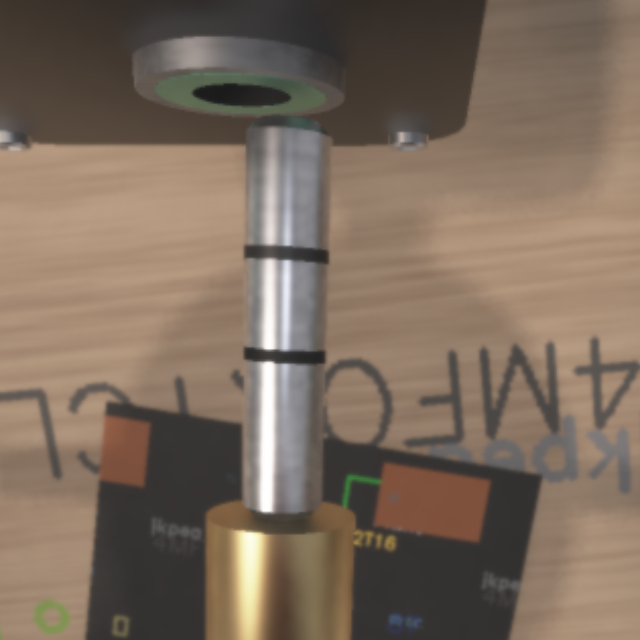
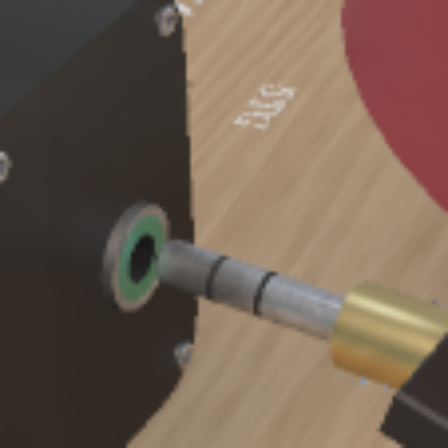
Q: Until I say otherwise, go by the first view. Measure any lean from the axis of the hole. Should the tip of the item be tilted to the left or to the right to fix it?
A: The tip should be tilted to the left.

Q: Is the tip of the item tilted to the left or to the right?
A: The tip is tilted to the right.

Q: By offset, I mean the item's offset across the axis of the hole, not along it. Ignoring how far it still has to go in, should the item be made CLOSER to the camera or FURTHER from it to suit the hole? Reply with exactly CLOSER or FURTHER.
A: CLOSER

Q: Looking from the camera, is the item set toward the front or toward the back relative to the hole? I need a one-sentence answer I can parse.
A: It is set toward the back.

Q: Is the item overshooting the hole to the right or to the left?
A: right
